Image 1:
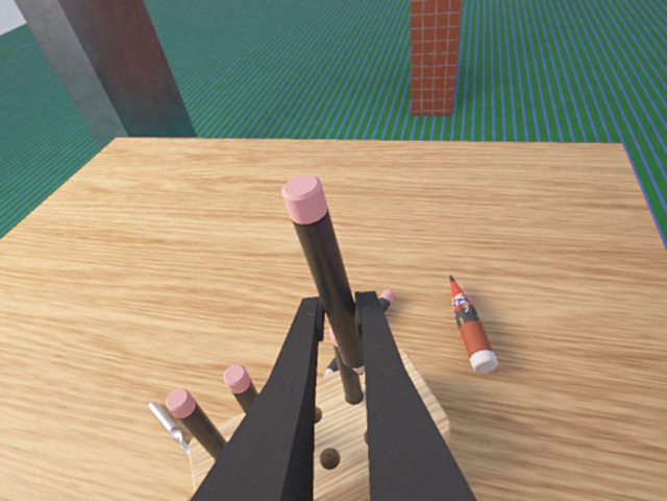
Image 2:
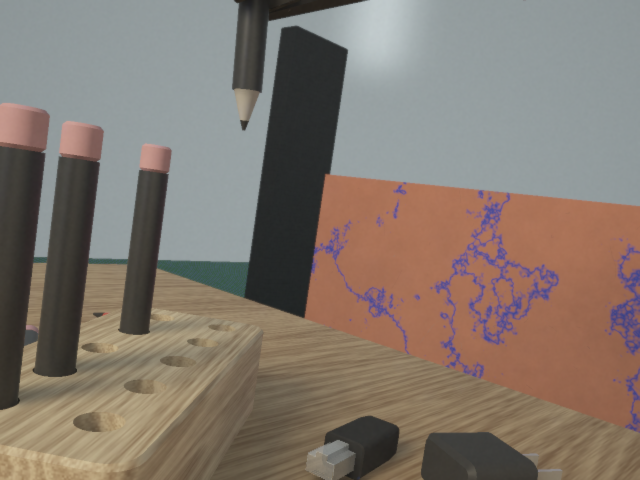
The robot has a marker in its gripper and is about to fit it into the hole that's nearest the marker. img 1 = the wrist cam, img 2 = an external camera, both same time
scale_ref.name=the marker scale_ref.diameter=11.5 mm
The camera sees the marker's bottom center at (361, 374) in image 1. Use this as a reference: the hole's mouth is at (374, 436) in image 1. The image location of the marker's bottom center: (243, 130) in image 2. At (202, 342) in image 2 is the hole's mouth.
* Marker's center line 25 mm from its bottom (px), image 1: (351, 343)
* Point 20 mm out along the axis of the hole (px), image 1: (371, 422)
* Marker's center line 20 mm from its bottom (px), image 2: (248, 77)
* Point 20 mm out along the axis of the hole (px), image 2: (209, 293)
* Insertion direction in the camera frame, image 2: [-0.14, 0.99, 0.07]
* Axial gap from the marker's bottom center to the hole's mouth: 8.50 cm
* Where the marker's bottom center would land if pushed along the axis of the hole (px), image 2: (214, 346)
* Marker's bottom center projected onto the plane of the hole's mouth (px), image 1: (373, 447)

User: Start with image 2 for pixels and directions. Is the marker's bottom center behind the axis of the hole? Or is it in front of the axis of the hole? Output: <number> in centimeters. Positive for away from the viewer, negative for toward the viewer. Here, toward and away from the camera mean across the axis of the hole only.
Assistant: -0.43

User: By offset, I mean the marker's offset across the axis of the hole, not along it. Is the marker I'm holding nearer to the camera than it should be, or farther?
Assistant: It's nearer than it should be.

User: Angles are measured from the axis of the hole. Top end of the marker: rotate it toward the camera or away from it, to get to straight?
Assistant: Away

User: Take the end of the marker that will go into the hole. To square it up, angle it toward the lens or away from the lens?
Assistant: Toward the lens

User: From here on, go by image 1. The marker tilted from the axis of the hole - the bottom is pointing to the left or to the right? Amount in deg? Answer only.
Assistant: 4° right
